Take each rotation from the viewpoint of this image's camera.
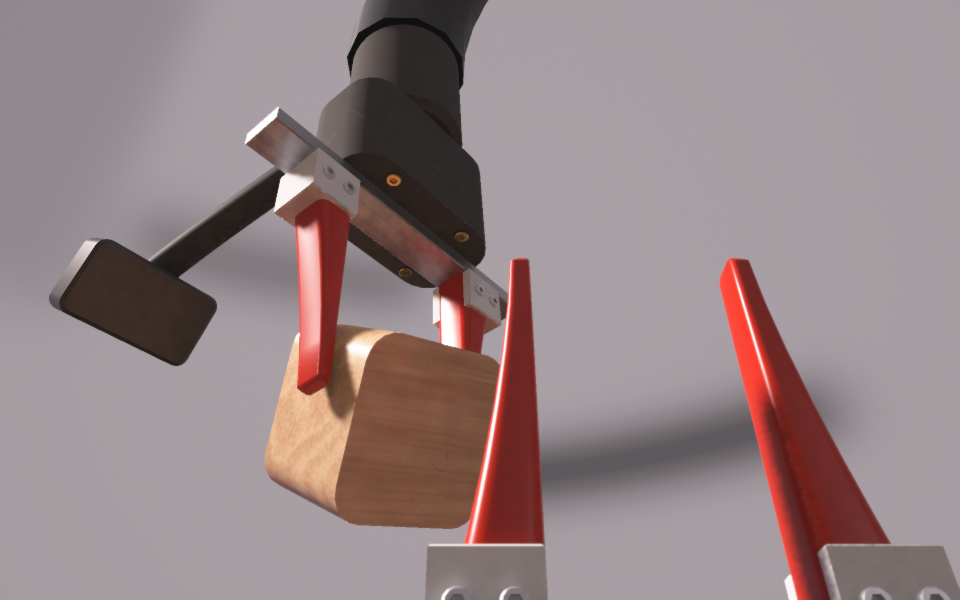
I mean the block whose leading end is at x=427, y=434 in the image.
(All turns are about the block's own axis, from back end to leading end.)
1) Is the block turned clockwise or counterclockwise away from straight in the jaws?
counterclockwise
